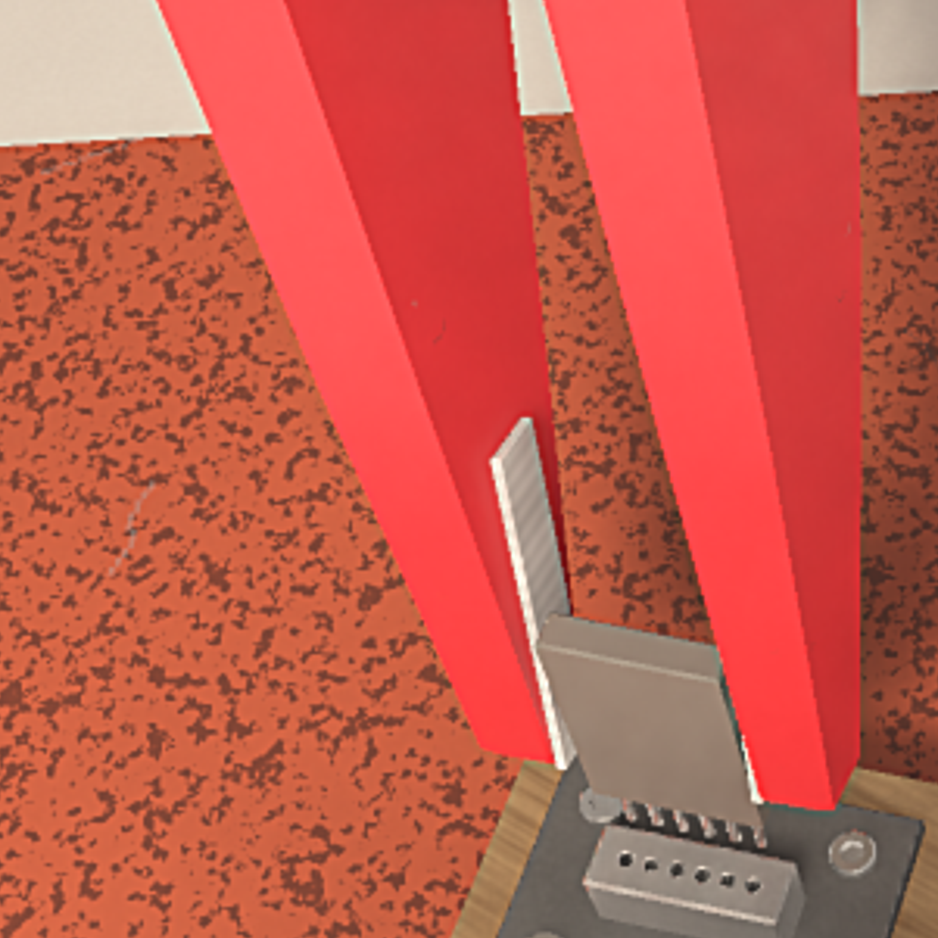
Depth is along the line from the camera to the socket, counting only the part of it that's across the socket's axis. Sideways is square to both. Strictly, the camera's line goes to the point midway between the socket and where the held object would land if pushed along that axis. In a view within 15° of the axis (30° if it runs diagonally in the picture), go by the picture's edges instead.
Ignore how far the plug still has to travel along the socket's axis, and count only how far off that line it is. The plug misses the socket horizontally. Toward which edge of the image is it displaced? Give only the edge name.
right

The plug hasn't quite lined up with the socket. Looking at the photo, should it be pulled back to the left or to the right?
It should be pulled back to the left.

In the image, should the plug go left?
Yes
